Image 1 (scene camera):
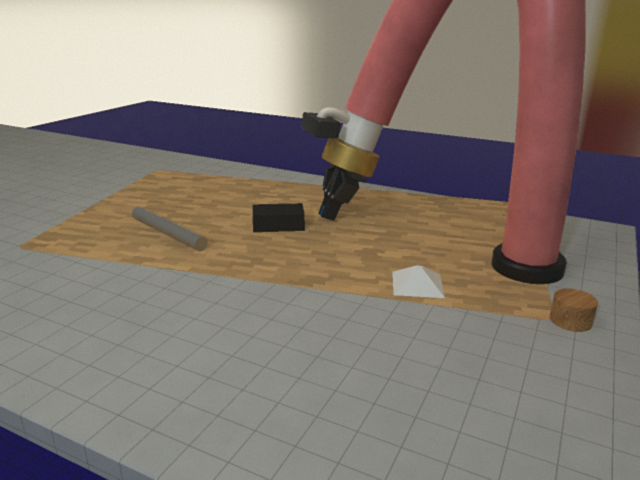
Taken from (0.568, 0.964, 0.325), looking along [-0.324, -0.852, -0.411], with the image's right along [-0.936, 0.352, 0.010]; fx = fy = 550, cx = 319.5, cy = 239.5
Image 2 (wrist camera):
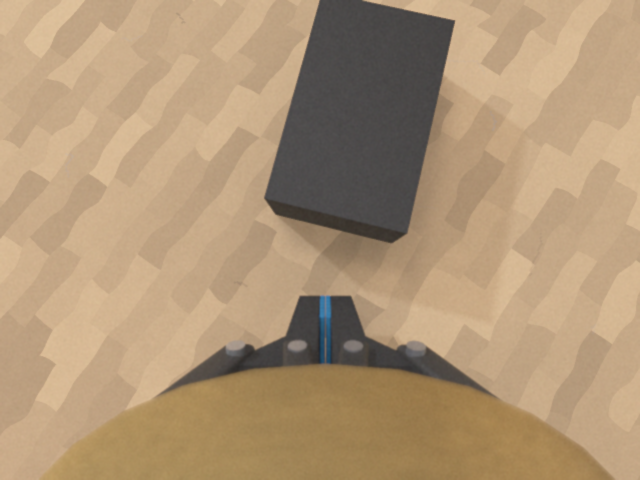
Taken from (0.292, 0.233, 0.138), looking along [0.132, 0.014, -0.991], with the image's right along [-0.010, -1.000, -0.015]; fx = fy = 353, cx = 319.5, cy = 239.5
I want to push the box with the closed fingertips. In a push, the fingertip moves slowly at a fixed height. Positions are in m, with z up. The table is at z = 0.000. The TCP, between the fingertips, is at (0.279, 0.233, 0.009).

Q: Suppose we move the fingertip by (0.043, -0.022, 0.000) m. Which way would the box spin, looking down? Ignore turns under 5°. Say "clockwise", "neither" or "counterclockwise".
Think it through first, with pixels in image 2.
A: The push goes from (325, 323) to (384, 205).
In image 2, it goes mostly up.
The center of mass is at (358, 124). Projected to the push's height, it's at (357, 129).
The push's line passes right of the center of mass.
Pushing up, right of the center of mass, turns it counterclockwise.
Answer: counterclockwise
